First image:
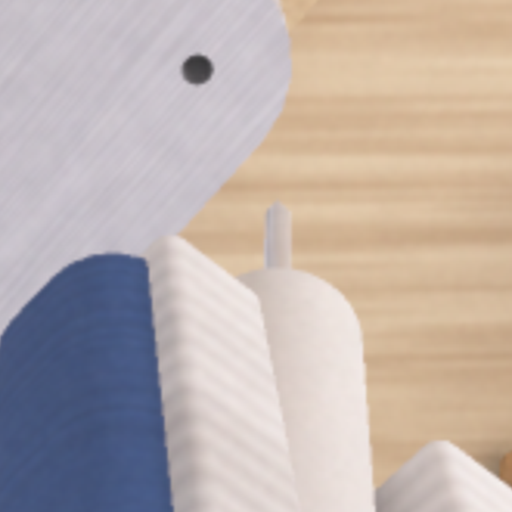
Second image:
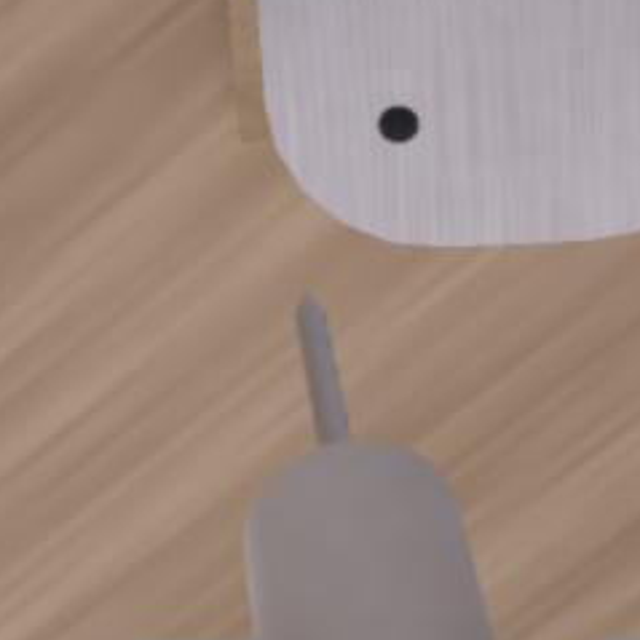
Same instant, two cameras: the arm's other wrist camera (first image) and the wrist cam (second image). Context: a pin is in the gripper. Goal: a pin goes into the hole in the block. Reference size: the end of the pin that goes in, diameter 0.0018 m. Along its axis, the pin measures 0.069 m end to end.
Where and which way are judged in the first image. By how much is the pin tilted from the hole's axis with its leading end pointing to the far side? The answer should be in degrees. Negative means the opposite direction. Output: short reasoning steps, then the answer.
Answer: If it were straight, the pin would be seen about 28° from end-on
It's seen about 22° from end-on
Its tail end leans 28 - 22 = 6° to the near side, so its leading end points to the far side
So: 6

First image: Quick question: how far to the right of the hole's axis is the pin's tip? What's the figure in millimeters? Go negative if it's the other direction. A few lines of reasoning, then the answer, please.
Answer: Leading end at (278, 201), hole at (197, 69)
Gap along the axis ≈ 19.0 mm
Pushed straight in, it lands at (256, 95)
Its miss has a component of 53.3 px right
Scale that way ≈ 12.34 px/mm
Offset = 53.3 / 12.34 = 4.3 mm
So: 4.3

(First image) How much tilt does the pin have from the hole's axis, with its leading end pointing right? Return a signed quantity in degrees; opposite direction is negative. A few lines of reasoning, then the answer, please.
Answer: Leading end at (278, 201)
20 mm back along its center line: (276, 319)
If it were straight, that would be at (307, 344)
The difference has a component of 26.1 px left
At about 15.59 px/mm, that's 26.1 / 15.59 = 1.7 mm
Its tail end leans asin(1.7 / 20) = 5° that way, so its leading end points right
So: 5

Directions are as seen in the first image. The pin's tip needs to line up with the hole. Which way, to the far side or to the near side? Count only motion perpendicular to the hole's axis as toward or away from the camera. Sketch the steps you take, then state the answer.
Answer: The first image: leading end at (278, 201), hole at (197, 69)
The second image: leading end at (305, 293), hole at (398, 124)
Let g be the gap along the axis, d the offset away from the first image's camera, and s the offset to the right in the first image
s ≈ 4.3 mm
In the first image it looks 10.4 mm out along the axis: 0.4 g + 0.91 d - 0.03 s = 10.4
In the second image it looks 9.6 mm out along the axis: 0.43 g - 0.54 d + 0.72 s = 9.6
Solving: g = 19.1 mm, d = 3.2 mm
So: Near side
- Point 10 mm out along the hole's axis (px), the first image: (205, 122)
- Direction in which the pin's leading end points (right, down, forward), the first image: [0.10, -0.45, 0.89]
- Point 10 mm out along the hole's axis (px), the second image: (397, 197)
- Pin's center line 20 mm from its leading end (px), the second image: (344, 490)
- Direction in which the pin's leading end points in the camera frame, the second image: [-0.14, -0.33, 0.93]
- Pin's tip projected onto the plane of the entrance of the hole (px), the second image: (317, 145)

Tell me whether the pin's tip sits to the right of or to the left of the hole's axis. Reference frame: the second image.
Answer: Left
